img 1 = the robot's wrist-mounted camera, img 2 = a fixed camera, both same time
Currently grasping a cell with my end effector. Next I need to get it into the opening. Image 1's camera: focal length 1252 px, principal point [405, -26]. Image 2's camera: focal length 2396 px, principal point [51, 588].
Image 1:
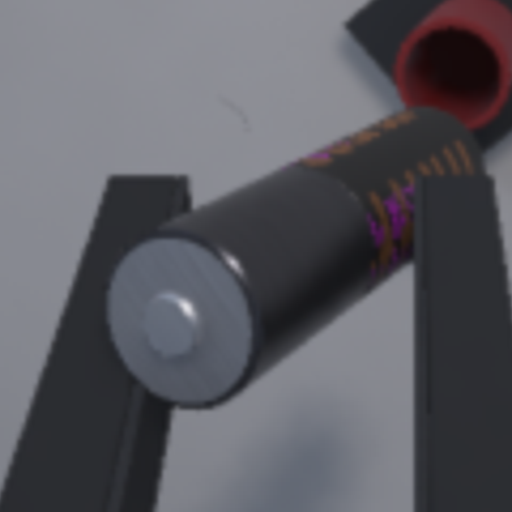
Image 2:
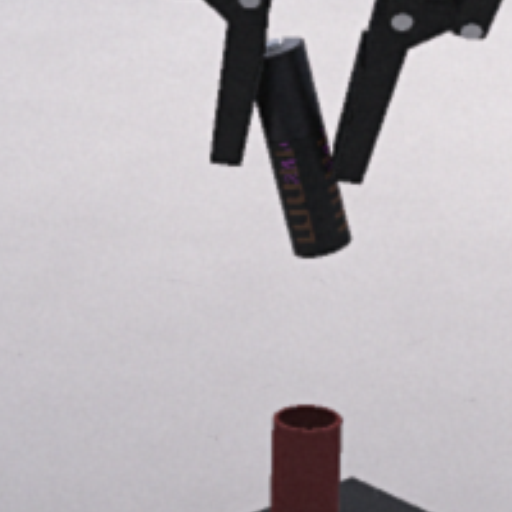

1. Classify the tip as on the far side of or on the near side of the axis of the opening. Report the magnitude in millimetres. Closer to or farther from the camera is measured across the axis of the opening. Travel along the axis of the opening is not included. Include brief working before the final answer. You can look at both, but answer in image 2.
Tip at [322, 247], opening at [307, 417]
Gap along the axis ≈ 45.3 mm
Pushed straight in, it lands at [316, 421]
Its miss has a component of 3.8 px to the near side
Scale that way ≈ 1.6 px/mm
Offset = 3.8 / 1.6 = 2.4 mm
Answer: 2.4 mm to the near side
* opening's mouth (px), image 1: [452, 75]
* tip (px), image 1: [427, 168]
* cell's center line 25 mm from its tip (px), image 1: [326, 230]
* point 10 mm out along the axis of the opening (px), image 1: [444, 88]
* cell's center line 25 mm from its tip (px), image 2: [298, 148]
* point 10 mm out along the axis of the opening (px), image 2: [308, 380]
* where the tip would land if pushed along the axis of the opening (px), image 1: [466, 92]

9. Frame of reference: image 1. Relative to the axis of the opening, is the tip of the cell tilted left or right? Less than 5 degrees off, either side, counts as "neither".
right
